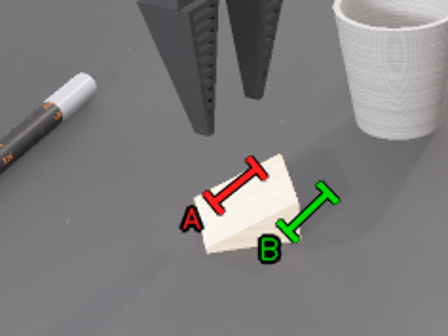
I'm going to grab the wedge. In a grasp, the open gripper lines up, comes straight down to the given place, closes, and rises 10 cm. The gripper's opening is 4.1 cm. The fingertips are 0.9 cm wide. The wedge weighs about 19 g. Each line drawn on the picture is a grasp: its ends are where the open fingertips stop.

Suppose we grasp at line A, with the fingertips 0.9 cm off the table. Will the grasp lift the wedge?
No
